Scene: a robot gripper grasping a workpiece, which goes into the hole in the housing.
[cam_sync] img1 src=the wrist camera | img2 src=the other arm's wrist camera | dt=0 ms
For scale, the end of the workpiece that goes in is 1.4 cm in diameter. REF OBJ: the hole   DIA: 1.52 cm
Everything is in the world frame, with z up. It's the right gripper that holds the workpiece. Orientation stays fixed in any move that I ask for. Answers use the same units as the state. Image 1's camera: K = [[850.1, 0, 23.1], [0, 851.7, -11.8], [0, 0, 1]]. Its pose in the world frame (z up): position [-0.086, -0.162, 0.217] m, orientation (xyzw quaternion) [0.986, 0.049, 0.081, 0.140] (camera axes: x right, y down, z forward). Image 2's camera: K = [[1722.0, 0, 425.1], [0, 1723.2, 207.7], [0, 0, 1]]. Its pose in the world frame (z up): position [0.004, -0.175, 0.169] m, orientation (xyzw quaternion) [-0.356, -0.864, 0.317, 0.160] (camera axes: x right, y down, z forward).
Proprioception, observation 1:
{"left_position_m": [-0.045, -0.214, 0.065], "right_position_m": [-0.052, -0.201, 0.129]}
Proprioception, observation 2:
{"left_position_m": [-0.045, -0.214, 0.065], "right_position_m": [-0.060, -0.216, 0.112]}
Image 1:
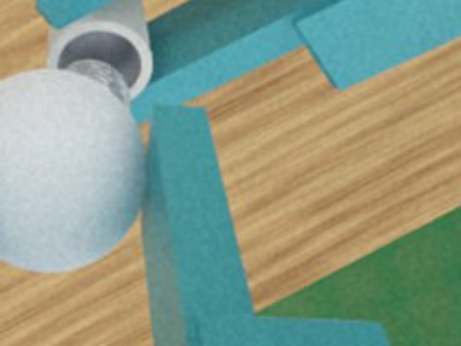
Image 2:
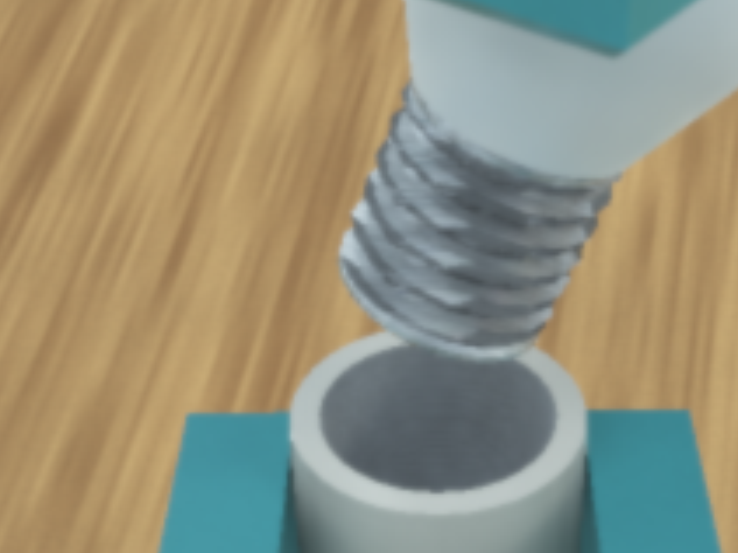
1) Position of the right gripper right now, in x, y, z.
[-0.060, -0.216, 0.112]
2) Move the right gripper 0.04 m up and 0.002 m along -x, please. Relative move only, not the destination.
[-0.002, 0.000, 0.040]
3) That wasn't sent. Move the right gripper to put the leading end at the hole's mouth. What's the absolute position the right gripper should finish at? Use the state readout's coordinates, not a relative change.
[-0.057, -0.213, 0.105]
